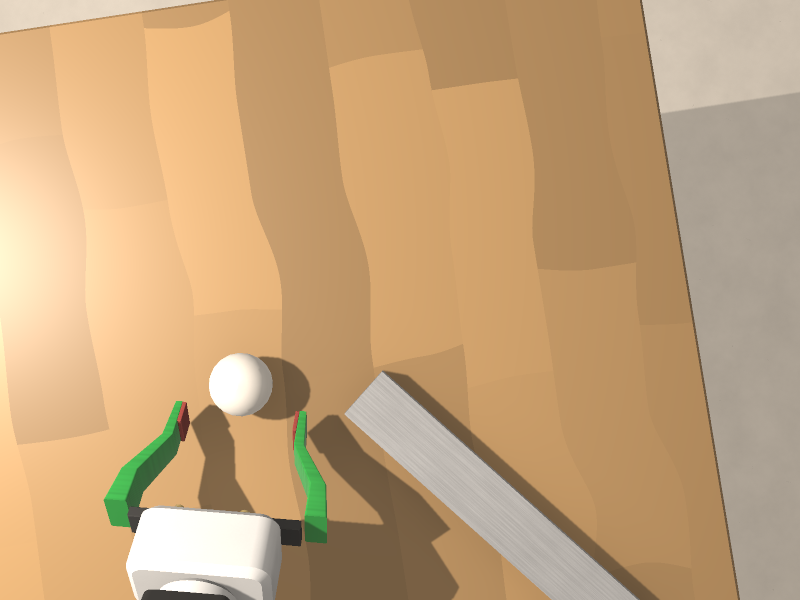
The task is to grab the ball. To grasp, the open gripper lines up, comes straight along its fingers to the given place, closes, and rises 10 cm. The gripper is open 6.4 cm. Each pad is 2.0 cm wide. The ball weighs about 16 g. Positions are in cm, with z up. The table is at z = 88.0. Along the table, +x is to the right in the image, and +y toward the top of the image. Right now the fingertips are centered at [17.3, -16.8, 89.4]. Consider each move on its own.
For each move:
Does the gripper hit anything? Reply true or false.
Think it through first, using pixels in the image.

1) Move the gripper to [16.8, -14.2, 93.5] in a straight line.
Path of the gripper's tip: [242, 416] to [220, 376]
Height above the table: 1.4 cm to 5.5 cm
Nothing is in the way.
Answer: false

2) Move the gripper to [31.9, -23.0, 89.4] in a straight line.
Path of the gripper's tip: [242, 416] to [488, 523]
Height above the table: 1.4 cm to 1.4 cm
After 5.1 cm, a finger hits the solid steel bar at [386, 451].
Answer: true
